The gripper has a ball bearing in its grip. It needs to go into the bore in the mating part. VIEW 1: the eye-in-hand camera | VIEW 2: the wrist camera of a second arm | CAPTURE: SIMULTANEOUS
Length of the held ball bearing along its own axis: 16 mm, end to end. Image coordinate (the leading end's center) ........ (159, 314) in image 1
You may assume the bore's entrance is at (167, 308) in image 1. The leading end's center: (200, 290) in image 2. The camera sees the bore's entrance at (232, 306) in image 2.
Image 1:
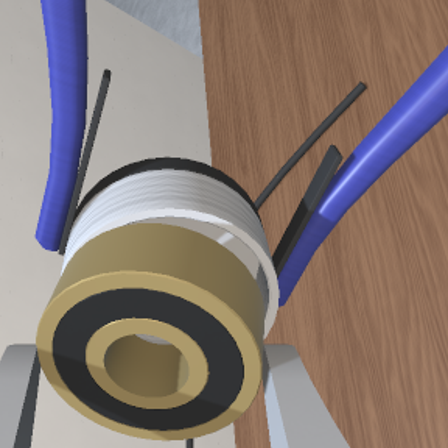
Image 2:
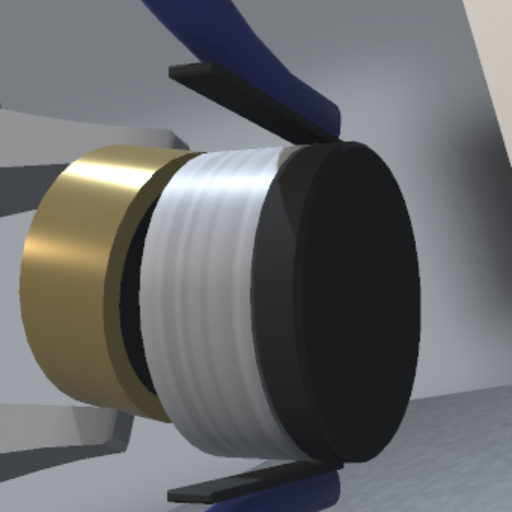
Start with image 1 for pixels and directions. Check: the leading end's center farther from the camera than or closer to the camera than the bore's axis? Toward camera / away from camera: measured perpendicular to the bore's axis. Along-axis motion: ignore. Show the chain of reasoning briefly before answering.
Image 1: leading end at (159, 314), bore at (167, 308)
Image 2: leading end at (200, 290), bore at (232, 306)
Let g be the gap along the axis, d the offset away from image 1's camera, and s the offset to the right in image 1
s ≈ -1.8 mm
In image 1 it looks 1.4 mm out along the axis: 0.62 g + 0.79 d + 0.01 s = 1.4
In image 2 it looks 5.0 mm out along the axis: 0.86 g - 0.47 d + 0.21 s = 5.0
Solving: g = 5.1 mm, d = -2.2 mm
So: closer
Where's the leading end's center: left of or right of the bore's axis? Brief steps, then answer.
Leading end at (159, 314), bore at (167, 308)
Gap along the axis ≈ 5.1 mm
Pushed straight in, it lands at (159, 300)
Its miss has a component of 8.3 px left
Scale that way ≈ 4.58 px/mm
Offset = 8.3 / 4.58 = 1.8 mm
So: left
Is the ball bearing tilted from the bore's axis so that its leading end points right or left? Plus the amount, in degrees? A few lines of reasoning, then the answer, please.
Leading end at (159, 314)
10 mm back along its center line: (151, 346)
If it were straight, that would be at (160, 346)
The difference has a component of 8.7 px left
At about 5.05 px/mm, that's 8.7 / 5.05 = 1.7 mm
Its rear end leans asin(1.7 / 10) = 10° that way, so its leading end points right
So: right, 10°
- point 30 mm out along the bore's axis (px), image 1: (171, 410)
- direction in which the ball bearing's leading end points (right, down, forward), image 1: [0.17, -0.66, 0.73]
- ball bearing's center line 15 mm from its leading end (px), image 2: (126, 278)
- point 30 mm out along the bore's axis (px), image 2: (78, 308)
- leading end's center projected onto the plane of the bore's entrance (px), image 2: (227, 289)
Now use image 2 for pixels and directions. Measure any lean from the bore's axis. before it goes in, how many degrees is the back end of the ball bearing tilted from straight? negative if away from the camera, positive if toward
-4°
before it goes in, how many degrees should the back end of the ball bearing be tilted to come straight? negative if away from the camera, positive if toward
+4°
